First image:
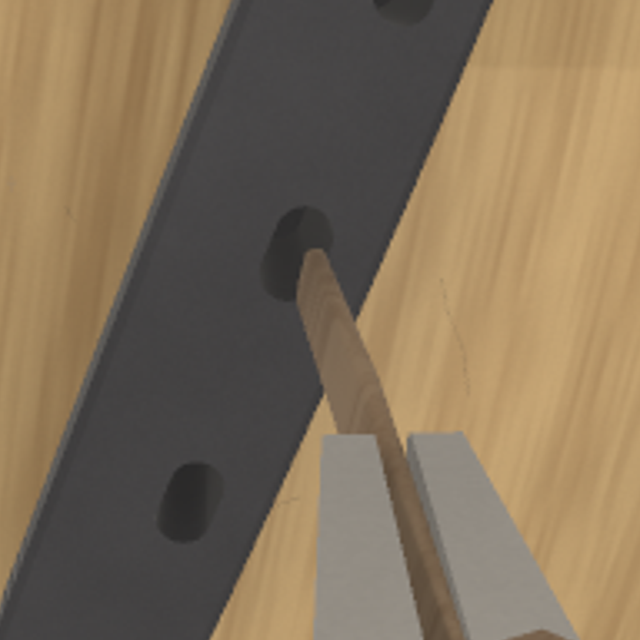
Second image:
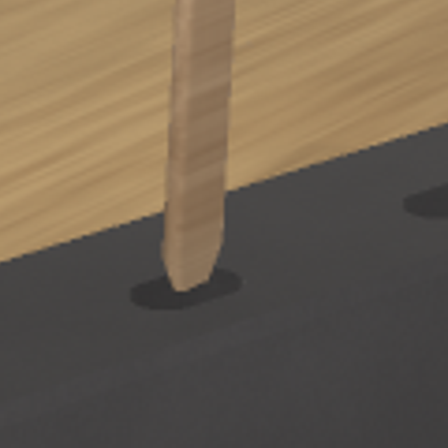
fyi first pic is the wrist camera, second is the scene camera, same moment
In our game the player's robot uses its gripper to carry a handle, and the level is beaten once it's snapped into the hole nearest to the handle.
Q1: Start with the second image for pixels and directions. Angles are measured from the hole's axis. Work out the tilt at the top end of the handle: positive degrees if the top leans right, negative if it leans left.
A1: +1.7°
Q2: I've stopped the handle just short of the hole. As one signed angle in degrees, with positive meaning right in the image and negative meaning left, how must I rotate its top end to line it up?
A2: -1.7°
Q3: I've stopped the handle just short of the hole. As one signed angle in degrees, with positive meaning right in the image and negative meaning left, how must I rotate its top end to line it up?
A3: -1.7°
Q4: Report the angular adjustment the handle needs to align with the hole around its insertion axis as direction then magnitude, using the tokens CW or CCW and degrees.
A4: CW 9.1
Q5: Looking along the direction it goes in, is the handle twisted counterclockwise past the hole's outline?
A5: Yes.
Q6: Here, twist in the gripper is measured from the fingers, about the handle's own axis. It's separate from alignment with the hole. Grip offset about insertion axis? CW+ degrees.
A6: +12.6°
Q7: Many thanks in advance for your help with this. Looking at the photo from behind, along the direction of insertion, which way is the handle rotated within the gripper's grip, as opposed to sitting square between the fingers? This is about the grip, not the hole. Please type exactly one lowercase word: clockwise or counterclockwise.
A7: clockwise
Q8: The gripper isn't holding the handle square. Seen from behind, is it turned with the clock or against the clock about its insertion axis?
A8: It's turned with the clock.
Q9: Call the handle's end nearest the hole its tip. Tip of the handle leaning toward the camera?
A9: No
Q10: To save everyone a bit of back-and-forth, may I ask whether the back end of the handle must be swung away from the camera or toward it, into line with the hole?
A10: Away
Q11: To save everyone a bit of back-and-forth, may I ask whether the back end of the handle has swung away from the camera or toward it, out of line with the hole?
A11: Toward
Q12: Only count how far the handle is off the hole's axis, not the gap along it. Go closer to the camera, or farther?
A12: Farther.
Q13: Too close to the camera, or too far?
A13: Too close.
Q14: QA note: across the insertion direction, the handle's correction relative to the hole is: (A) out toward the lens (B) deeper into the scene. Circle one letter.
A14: B
